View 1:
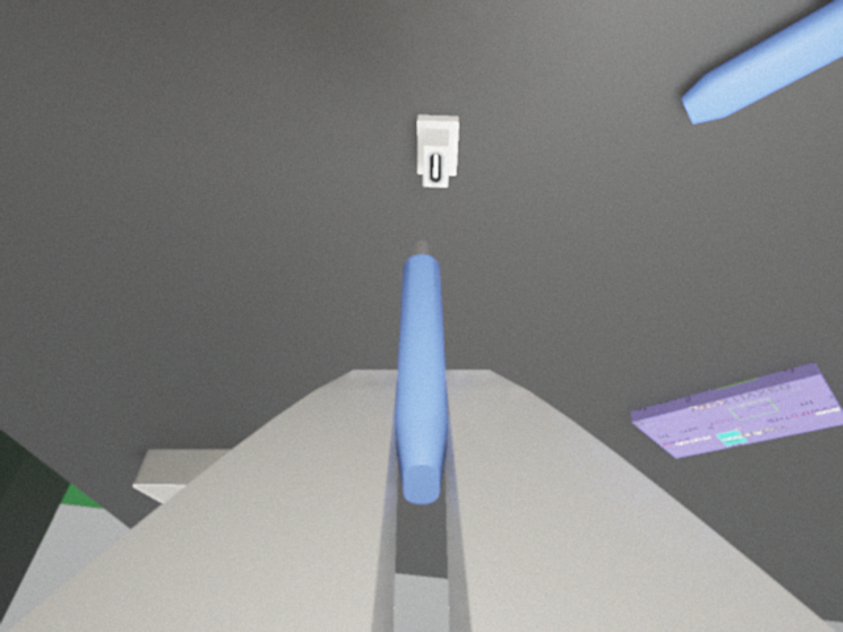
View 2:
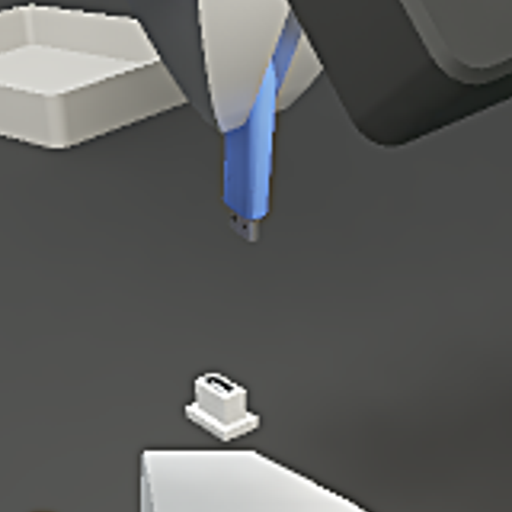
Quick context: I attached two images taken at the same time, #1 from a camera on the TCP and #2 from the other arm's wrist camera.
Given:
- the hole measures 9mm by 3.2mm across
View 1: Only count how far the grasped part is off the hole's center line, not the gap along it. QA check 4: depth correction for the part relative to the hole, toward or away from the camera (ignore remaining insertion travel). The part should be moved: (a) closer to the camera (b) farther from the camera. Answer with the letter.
b

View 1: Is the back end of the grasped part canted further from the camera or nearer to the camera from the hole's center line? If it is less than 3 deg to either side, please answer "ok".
Nearer

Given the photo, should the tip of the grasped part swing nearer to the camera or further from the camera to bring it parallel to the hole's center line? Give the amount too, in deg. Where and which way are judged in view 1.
Nearer, 15 deg

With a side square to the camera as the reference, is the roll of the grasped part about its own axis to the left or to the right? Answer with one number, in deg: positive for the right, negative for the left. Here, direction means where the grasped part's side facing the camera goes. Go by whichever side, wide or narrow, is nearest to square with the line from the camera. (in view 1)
0

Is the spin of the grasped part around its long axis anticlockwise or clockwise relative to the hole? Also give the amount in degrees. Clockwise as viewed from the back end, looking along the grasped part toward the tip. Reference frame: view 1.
0 deg

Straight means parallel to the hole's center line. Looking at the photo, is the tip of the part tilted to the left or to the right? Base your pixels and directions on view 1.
To the left.

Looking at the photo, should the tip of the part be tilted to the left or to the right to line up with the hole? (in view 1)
To the right.

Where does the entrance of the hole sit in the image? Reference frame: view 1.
(435, 168)

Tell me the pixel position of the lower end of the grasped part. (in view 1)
(421, 260)

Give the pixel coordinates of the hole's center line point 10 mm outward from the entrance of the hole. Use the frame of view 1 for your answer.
(433, 194)

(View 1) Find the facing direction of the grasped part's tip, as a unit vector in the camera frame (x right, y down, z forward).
[0.00, -0.62, 0.79]

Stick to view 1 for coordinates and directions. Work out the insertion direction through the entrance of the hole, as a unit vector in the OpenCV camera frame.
[0.08, -0.79, 0.60]

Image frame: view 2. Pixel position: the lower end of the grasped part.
(243, 232)

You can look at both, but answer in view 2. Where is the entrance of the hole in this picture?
(219, 384)

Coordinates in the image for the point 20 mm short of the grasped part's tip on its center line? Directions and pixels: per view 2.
(247, 156)

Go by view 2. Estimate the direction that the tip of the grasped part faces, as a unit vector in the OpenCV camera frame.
[0.05, 0.76, 0.65]

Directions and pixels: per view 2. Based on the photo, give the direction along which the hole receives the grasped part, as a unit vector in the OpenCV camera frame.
[0.11, 0.89, 0.43]

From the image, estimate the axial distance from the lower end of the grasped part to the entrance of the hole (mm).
43.9 mm

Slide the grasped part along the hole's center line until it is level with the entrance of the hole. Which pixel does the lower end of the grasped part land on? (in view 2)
(252, 403)

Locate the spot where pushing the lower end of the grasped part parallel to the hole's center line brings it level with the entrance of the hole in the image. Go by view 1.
(435, 122)
